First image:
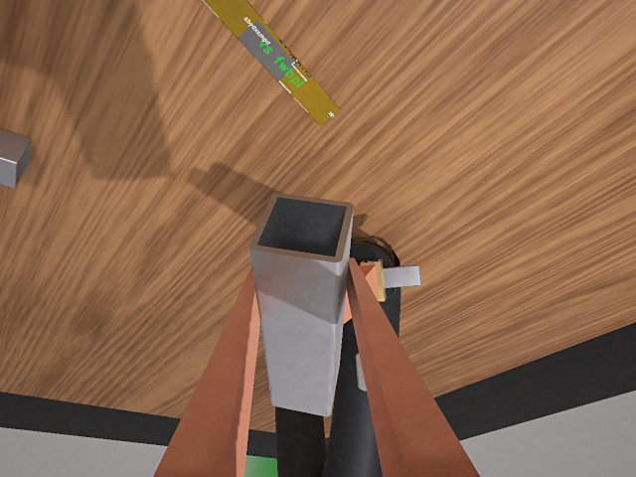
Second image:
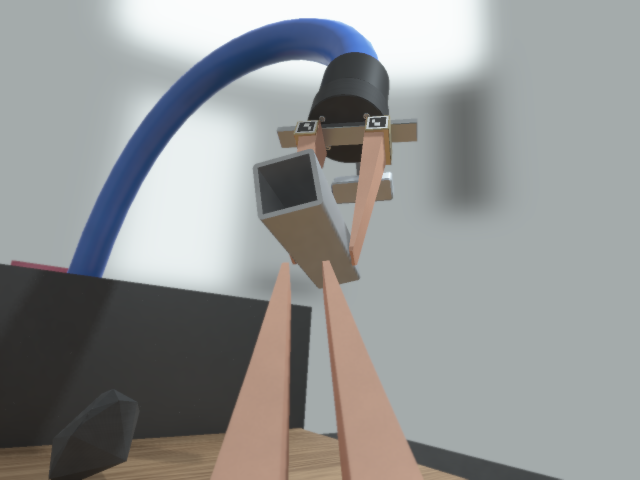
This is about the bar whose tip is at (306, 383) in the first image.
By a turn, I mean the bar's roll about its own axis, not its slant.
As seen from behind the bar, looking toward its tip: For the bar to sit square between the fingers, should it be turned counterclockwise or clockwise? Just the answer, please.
counterclockwise
